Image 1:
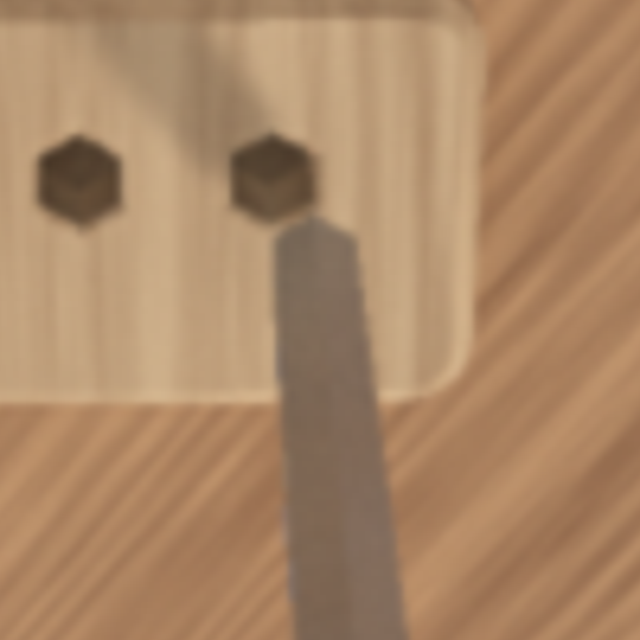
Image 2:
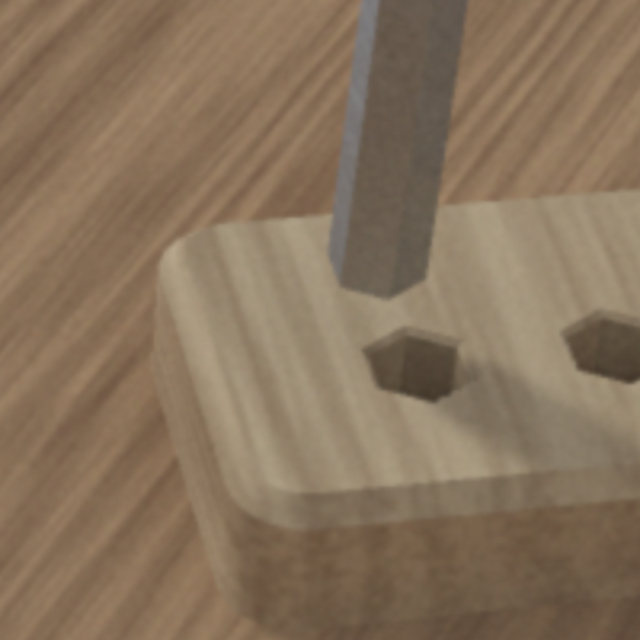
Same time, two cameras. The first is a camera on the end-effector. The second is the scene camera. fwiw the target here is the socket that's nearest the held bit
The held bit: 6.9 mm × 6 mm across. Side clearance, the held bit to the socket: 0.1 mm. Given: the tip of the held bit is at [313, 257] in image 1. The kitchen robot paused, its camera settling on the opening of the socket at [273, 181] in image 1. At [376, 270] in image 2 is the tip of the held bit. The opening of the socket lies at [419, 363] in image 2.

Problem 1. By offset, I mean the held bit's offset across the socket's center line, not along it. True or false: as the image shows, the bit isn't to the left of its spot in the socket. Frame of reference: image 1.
True
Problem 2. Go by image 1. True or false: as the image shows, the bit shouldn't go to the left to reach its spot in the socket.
False
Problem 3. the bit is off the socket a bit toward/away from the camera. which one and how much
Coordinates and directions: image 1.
away, 3.8 mm
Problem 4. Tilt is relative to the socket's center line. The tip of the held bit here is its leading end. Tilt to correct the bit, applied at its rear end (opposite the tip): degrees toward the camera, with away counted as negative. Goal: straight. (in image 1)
-2°
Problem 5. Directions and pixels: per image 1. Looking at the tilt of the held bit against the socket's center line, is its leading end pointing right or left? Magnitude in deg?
1° right
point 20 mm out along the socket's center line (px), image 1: [285, 298]
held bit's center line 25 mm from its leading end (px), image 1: [327, 406]
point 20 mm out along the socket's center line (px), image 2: [446, 125]
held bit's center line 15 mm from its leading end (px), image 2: [401, 95]
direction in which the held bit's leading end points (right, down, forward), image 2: [-0.10, 0.80, 0.60]
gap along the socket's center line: 0.55 cm
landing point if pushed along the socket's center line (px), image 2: [369, 334]
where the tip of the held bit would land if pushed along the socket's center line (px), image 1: [309, 226]
